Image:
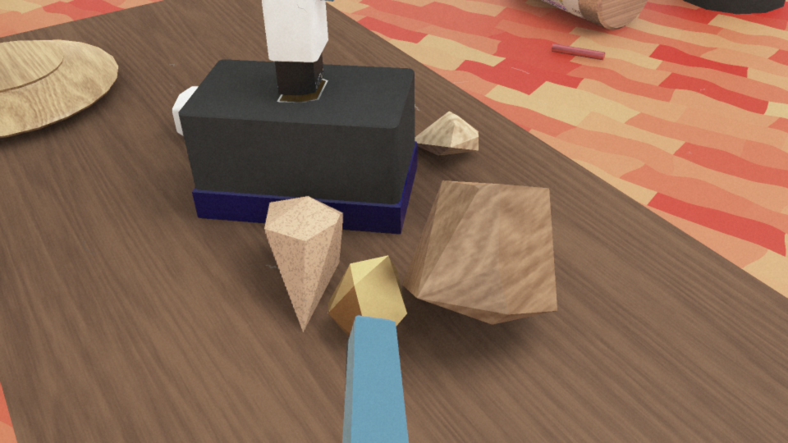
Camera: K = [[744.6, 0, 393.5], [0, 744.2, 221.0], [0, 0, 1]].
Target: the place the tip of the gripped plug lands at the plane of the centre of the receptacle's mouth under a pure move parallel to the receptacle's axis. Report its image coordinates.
(303, 90)

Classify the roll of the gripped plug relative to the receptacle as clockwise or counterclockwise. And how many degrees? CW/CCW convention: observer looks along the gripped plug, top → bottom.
2° counterclockwise

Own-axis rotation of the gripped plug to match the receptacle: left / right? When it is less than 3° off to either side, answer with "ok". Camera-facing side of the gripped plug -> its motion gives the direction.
ok

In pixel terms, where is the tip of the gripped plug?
(302, 83)

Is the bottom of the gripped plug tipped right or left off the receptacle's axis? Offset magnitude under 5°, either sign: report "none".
none

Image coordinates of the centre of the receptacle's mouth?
(304, 89)

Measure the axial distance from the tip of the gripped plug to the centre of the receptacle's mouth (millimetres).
2.8

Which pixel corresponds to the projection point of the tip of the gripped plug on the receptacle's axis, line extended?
(303, 82)

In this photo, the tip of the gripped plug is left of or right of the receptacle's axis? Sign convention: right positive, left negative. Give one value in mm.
-0.3

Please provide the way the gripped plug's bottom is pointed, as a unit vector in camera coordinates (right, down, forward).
[0.02, 0.81, 0.59]

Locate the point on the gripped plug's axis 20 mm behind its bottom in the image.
(298, 36)

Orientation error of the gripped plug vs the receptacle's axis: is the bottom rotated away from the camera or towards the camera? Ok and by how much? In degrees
2° towards

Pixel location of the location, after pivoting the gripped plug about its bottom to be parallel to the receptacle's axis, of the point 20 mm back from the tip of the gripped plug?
(297, 36)

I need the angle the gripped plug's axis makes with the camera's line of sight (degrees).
65
